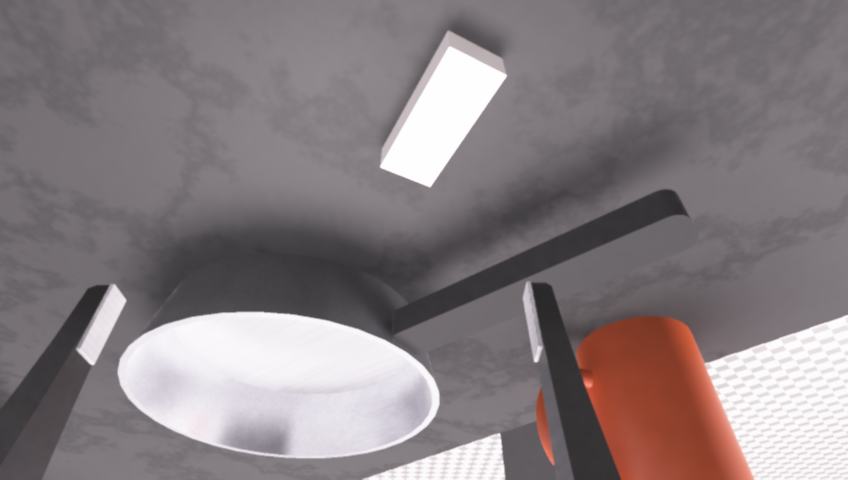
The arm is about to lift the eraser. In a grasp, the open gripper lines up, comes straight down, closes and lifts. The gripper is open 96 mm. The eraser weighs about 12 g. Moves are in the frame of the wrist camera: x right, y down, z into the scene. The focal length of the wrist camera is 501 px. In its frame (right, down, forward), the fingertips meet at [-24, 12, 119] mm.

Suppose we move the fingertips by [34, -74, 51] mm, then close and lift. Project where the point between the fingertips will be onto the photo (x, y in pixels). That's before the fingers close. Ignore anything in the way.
[452, 56]

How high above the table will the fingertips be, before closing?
6 mm

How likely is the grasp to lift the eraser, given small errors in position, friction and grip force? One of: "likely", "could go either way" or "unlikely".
could go either way
